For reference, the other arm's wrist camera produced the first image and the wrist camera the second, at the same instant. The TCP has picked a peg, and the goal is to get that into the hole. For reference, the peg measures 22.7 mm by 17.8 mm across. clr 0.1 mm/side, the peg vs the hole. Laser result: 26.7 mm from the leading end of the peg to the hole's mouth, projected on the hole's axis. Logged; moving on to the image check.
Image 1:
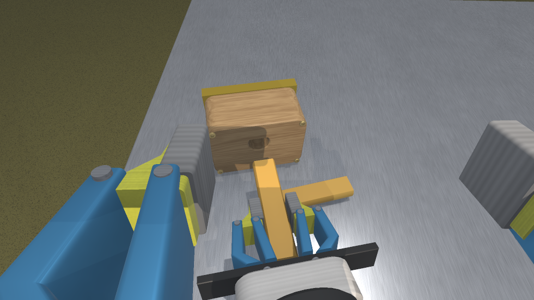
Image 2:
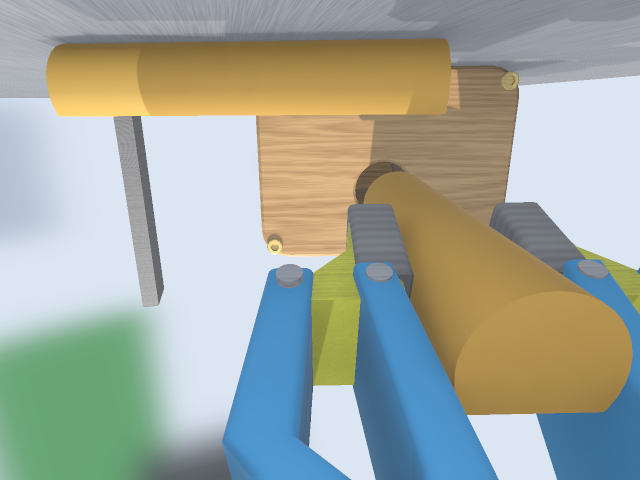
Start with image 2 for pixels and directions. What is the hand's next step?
It's lined up and straight, so push it straight in.
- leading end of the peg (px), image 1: [263, 163]
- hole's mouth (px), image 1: [259, 143]
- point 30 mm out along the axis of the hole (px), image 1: [264, 166]
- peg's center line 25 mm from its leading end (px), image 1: [268, 184]
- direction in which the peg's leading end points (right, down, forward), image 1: [-0.18, -0.77, 0.61]
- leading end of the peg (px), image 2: [395, 204]
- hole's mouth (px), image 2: [383, 190]
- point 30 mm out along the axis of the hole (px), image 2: [397, 206]
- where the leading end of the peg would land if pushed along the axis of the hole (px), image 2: [383, 189]
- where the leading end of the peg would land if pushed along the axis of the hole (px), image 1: [259, 143]
